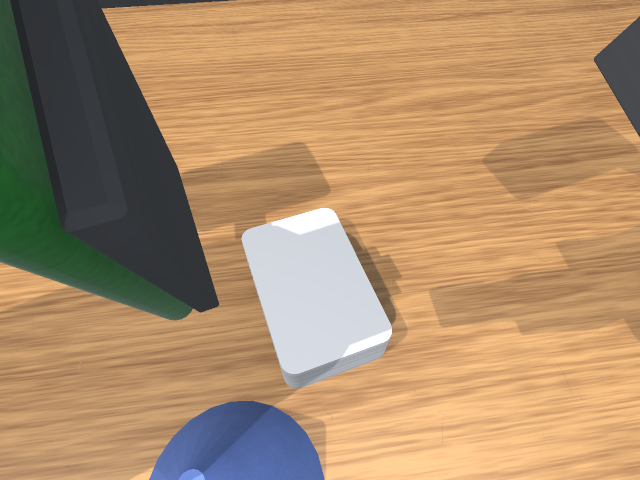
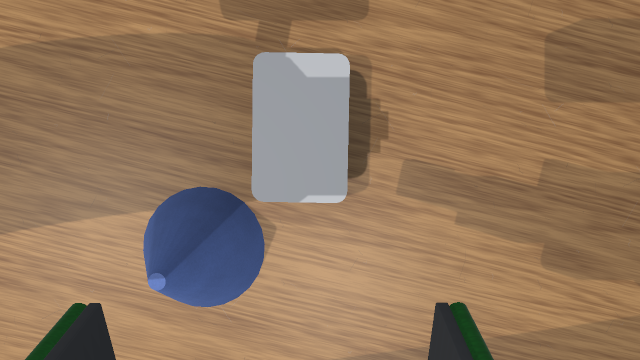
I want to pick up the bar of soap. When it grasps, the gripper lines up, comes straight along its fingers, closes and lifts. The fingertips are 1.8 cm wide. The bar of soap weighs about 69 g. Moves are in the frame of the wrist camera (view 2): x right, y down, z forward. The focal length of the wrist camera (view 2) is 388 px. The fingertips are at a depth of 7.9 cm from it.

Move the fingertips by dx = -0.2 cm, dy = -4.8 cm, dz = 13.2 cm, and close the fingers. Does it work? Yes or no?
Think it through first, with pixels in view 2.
Open fingertips: (237, 151) and (356, 150)
Their height above the table: 1.2 cm
Way in: clear.
The fingers overlap it by 1.4 cm from their tips.
Width at the pads: 4.9 cm
Once gripped, the pads press on it head-on.
Weight: about 69 g
Center of mass: (301, 130)
The pads can hold that.
Answer: Yes
